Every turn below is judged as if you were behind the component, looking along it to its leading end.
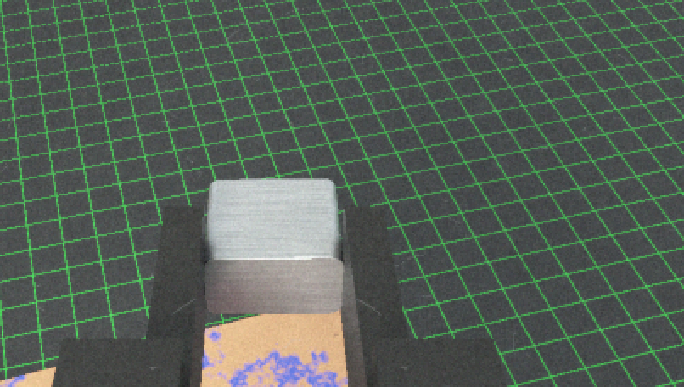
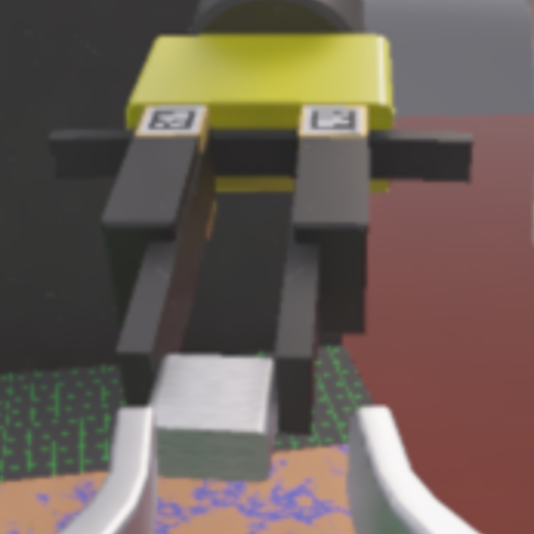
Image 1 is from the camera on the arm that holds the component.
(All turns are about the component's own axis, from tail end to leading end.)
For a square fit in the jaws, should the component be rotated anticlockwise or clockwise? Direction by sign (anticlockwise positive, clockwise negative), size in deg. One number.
-1
